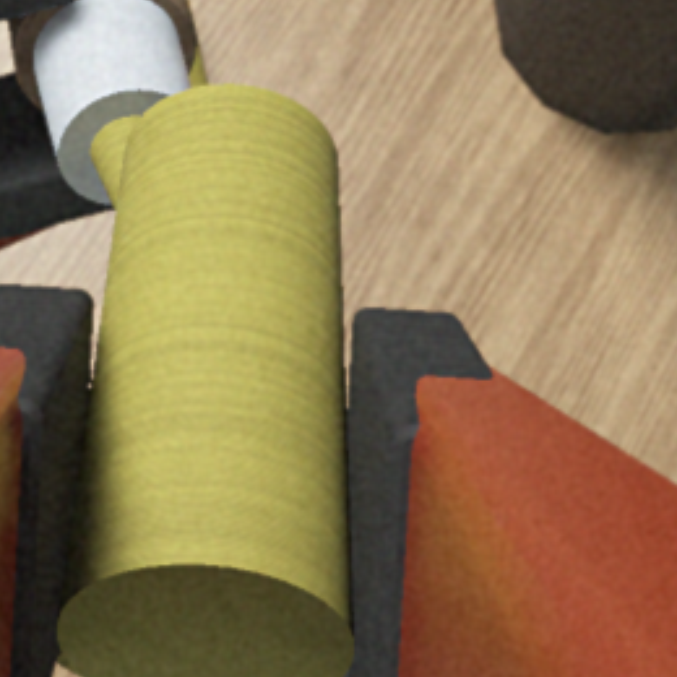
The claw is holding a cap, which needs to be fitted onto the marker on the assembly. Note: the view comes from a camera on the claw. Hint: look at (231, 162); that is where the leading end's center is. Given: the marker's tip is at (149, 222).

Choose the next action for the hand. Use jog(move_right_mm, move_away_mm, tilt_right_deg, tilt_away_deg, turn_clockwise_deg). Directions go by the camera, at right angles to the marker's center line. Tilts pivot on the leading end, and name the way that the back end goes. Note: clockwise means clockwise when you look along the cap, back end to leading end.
jog(-8.0, 5.9, 15, -2, 0)

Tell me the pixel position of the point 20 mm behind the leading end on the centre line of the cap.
(220, 361)

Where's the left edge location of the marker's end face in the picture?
(124, 230)

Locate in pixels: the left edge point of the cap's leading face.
(127, 173)

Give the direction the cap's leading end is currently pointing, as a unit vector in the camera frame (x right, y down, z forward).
[0.07, -0.62, 0.78]

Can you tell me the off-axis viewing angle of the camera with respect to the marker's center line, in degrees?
42.2

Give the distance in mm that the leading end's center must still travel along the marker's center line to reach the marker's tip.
2 mm

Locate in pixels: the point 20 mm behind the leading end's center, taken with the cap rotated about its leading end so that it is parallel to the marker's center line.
(292, 340)

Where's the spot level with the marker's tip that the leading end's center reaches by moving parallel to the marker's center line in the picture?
(224, 144)

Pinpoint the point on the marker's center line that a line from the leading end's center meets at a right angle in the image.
(153, 241)
